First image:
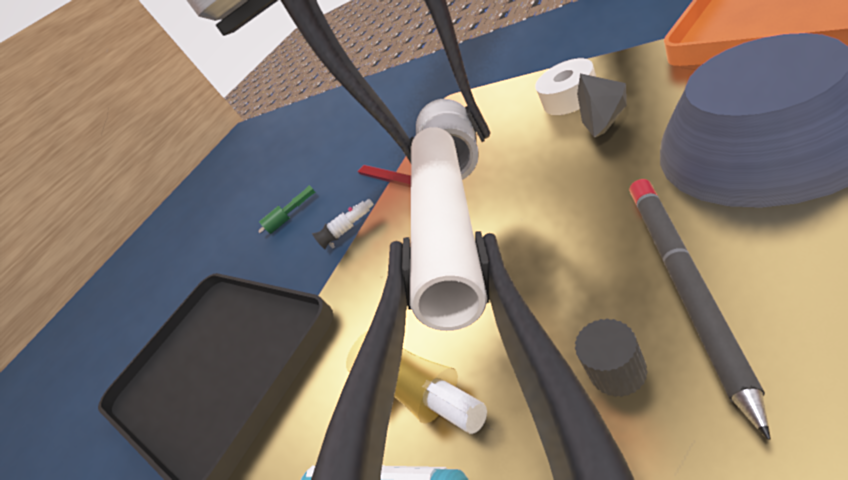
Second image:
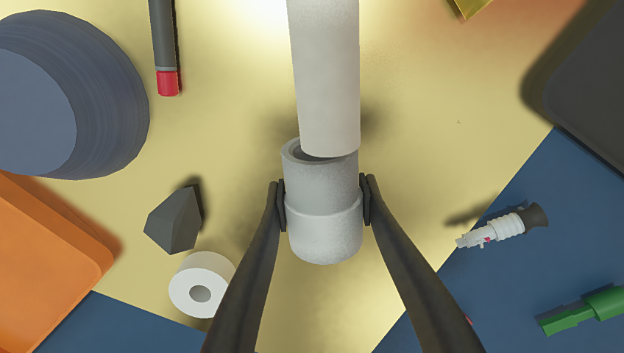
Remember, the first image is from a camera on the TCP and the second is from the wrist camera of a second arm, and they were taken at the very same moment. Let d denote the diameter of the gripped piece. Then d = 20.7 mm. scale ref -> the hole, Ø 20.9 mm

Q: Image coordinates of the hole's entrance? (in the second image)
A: [319, 147]
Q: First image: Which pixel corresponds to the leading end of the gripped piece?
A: [433, 148]
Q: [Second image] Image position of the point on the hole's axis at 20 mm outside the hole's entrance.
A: [315, 95]
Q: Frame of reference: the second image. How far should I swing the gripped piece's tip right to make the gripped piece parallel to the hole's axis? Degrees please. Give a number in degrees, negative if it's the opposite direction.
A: 0
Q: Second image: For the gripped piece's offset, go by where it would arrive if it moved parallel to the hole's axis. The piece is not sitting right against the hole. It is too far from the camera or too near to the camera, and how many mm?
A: Too near to the camera, by 9.7 mm.
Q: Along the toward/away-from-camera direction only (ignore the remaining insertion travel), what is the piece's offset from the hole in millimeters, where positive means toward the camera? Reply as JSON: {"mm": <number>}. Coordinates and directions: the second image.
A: {"mm": 9.7}
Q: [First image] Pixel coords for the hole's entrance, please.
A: [449, 156]
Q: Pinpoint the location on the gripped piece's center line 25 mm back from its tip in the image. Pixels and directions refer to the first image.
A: [435, 169]
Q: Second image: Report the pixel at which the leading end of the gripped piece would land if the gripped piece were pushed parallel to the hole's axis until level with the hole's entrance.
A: [331, 157]
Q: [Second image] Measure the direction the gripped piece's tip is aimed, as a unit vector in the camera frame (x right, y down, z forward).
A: [0.08, 0.86, 0.50]
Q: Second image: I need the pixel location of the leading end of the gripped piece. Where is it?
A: [330, 143]
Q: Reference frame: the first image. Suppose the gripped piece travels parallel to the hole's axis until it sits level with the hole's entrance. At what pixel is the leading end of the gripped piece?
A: [432, 144]
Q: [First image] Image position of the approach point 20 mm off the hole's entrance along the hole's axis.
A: [452, 173]
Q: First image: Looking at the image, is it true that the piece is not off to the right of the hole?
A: Yes
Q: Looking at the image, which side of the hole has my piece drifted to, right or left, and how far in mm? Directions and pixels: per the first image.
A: Left, 7.2 mm
